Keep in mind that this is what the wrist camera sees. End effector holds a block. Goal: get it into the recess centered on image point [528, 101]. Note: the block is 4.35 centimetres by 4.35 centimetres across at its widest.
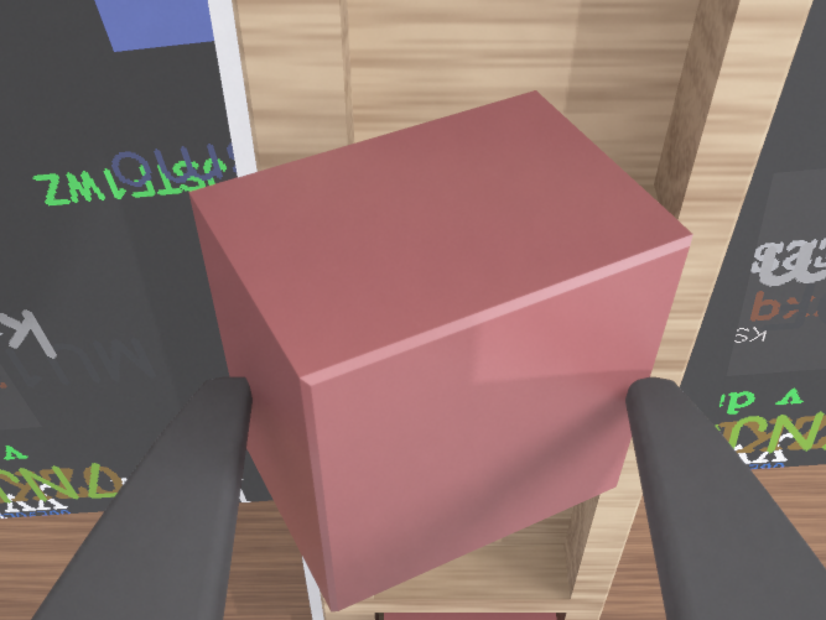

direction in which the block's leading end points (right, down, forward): [-0.46, -0.70, 0.55]
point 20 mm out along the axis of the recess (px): [542, 195]
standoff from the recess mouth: 17.9 mm
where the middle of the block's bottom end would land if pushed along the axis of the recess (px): [377, 196]

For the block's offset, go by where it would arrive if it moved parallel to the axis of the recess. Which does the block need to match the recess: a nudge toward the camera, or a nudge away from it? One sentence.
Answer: It needs a nudge toward the camera.

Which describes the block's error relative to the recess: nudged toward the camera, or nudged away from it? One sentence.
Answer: It's nudged away from the camera.

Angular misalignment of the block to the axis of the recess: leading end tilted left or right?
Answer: left

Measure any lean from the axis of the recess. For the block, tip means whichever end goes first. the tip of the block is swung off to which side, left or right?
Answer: left

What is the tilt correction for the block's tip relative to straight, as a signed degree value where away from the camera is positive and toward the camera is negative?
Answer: +2°

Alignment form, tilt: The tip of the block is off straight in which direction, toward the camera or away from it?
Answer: The tip is off straight by 2° toward the camera.

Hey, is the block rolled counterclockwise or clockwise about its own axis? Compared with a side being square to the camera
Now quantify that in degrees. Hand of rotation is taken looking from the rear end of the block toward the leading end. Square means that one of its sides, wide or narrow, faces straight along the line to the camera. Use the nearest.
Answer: 25° clockwise

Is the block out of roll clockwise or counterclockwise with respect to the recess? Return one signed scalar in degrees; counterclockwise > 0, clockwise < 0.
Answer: 0

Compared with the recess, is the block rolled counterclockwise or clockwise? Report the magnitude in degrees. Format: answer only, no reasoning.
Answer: 0°

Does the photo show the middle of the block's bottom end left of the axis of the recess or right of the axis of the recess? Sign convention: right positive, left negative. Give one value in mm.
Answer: -21.3

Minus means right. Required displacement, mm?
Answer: -21.3 mm
